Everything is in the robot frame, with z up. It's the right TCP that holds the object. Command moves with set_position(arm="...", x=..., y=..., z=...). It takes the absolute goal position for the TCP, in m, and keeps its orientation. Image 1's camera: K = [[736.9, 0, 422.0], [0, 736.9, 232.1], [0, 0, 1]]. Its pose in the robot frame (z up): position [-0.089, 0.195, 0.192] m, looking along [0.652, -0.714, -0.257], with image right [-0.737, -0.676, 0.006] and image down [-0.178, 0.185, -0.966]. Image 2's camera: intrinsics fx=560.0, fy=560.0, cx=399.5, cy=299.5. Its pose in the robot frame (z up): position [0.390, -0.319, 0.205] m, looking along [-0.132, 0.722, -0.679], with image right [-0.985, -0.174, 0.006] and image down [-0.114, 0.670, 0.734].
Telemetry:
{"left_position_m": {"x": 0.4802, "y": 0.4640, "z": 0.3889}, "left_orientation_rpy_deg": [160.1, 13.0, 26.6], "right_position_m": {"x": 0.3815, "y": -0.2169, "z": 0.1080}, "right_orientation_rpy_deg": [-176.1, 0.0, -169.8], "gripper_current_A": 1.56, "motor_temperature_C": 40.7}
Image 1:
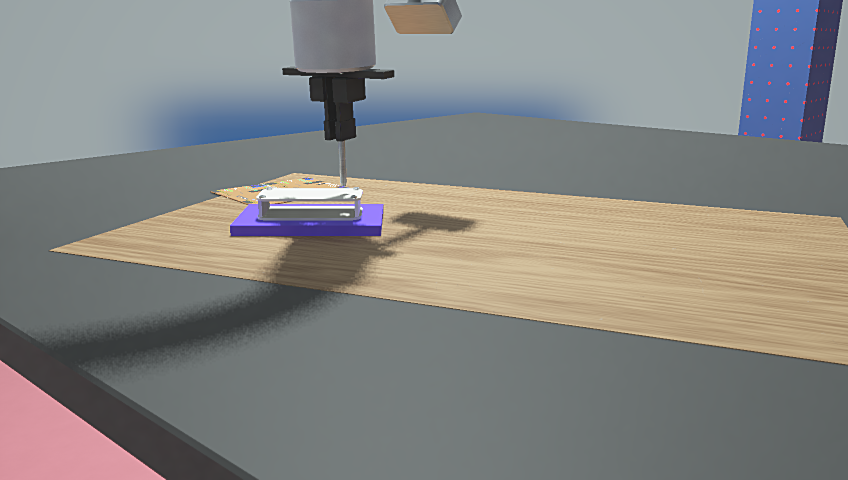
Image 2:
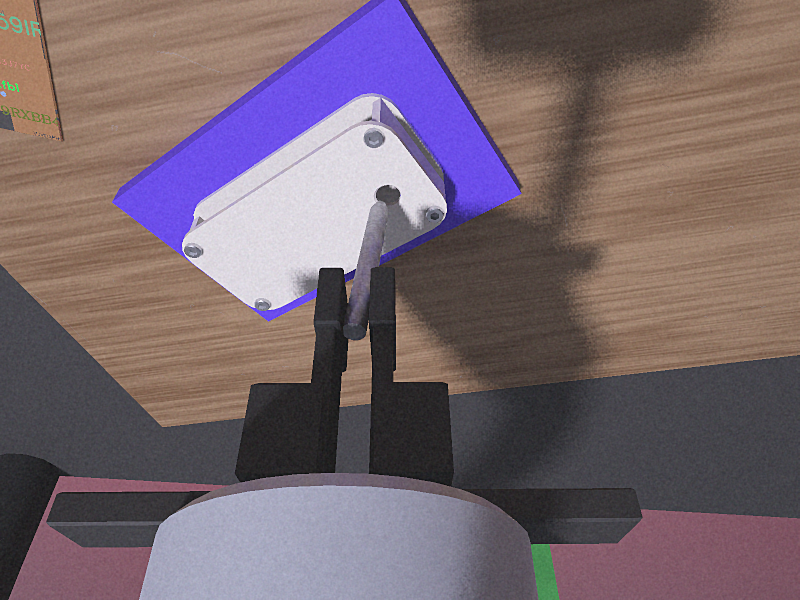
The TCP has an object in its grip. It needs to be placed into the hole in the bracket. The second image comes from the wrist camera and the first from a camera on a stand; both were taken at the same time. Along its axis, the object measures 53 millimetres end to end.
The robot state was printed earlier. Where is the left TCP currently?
{"x": 0.4802, "y": 0.4640, "z": 0.3889}
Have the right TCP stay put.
set_position(arm="right", x=0.3815, y=-0.2169, z=0.1080)
